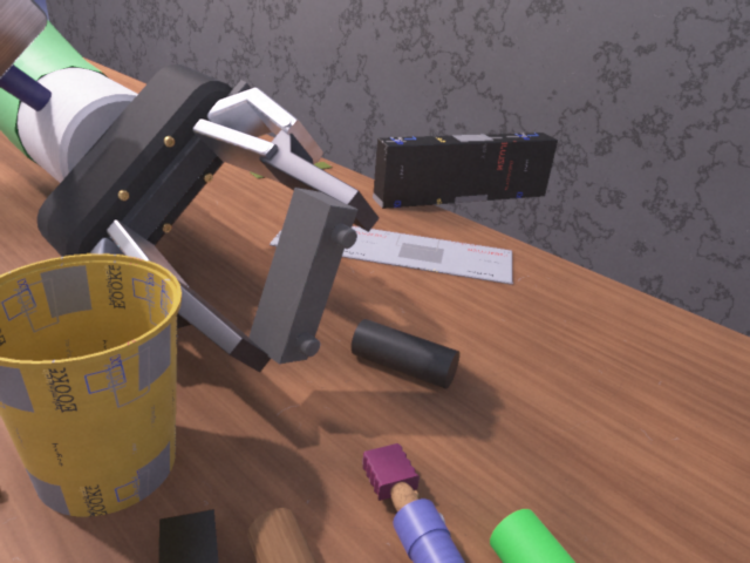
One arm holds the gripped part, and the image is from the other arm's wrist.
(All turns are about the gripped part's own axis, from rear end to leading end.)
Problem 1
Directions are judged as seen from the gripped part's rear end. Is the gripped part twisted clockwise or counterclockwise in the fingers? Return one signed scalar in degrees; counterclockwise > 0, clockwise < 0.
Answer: -28
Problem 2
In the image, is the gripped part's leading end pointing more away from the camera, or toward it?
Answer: toward
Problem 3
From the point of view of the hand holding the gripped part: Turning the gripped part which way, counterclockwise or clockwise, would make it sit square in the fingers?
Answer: counterclockwise
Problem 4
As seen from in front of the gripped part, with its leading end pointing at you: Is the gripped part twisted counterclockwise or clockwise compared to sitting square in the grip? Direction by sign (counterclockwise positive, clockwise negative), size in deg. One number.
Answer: 28
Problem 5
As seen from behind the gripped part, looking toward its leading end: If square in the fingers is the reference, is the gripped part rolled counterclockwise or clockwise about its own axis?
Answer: clockwise
